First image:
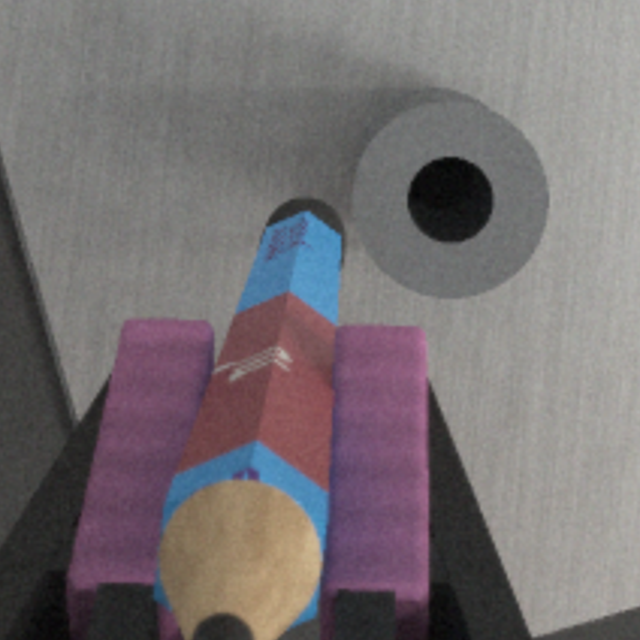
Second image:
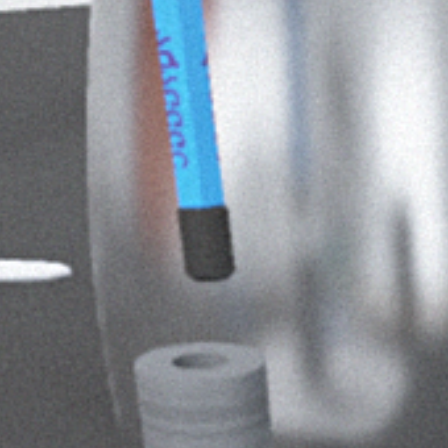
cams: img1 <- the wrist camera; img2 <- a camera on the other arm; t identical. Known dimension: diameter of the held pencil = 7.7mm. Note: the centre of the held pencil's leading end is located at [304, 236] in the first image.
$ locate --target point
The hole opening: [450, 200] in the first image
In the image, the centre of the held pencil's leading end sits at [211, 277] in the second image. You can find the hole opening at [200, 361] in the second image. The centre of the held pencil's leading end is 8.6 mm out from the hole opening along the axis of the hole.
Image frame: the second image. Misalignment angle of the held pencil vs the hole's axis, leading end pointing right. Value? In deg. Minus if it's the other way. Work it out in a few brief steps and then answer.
Leading end at [211, 277]
30 mm back along its center line: [183, 58]
If it were straight, that would be at [189, 58]
The difference has a component of 5.1 px left
At about 7.11 px/mm, that's 5.1 / 7.11 = 0.7 mm
Its rear end leans asin(0.7 / 30) = 1° that way, so its leading end points right
Final answer: 1
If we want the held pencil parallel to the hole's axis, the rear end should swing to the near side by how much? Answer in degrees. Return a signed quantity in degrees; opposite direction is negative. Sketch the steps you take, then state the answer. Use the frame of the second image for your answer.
If it were straight, the held pencil would be seen about 77° from end-on
It's seen about 77° from end-on
Its rear end leans 77 - 77 = 0°
Final answer: 0
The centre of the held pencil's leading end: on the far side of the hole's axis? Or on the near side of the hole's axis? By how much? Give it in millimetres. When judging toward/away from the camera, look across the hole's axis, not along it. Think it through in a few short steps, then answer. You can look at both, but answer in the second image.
Leading end at [211, 277], hole at [200, 361]
Gap along the axis ≈ 8.6 mm
Pushed straight in, it lands at [217, 334]
Its miss has a component of 25.7 px to the far side
Scale that way ≈ 1.83 px/mm
Offset = 25.7 / 1.83 = 14.0 mm
Final answer: far side, 14.0 mm
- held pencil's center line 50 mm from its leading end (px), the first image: [284, 339]
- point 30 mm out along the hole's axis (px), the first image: [466, 234]
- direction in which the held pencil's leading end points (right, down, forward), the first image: [-0.01, 0.00, 1.00]
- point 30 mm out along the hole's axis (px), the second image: [176, 140]
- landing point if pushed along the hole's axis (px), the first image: [308, 226]
